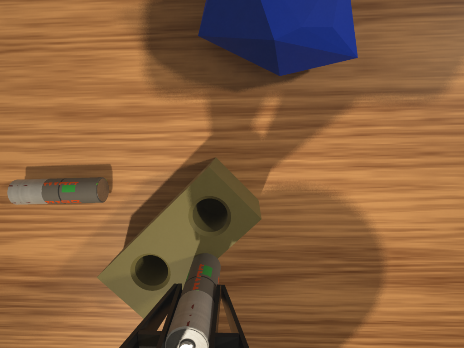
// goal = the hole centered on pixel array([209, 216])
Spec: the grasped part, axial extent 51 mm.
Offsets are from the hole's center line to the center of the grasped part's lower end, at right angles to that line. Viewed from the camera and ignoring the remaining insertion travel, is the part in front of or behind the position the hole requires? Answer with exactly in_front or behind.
behind
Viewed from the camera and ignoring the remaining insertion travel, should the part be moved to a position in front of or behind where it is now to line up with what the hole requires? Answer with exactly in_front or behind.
in_front
